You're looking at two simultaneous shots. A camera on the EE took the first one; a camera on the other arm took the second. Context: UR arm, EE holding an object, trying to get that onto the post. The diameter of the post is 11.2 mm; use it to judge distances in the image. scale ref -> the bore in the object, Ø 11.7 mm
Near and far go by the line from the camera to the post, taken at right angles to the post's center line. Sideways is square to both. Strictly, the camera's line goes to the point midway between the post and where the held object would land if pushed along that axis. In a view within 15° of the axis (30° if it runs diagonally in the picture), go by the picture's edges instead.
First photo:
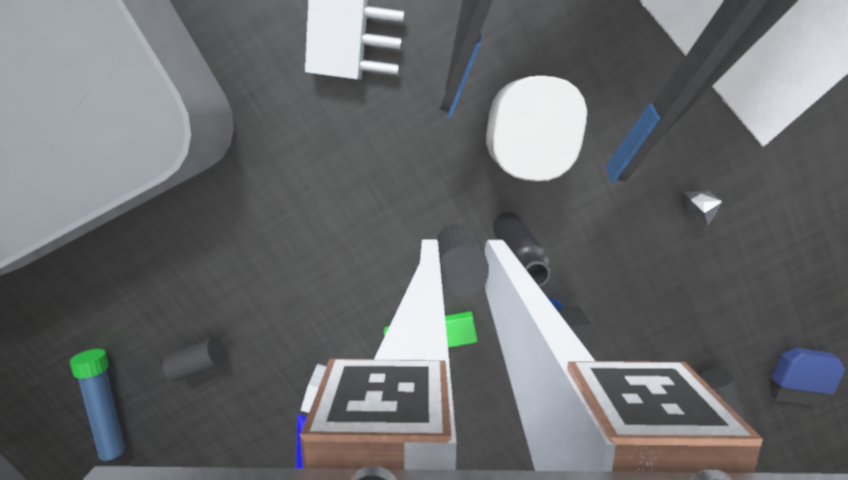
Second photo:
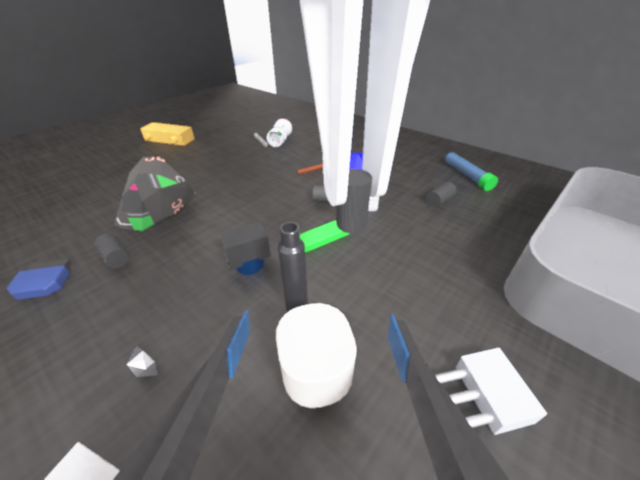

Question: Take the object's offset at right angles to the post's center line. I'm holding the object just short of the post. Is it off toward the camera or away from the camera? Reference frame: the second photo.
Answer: It's off toward the camera.

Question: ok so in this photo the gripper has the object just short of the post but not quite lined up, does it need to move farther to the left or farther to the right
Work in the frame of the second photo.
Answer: farther to the left

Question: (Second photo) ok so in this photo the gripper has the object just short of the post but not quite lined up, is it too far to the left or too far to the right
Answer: too far to the right
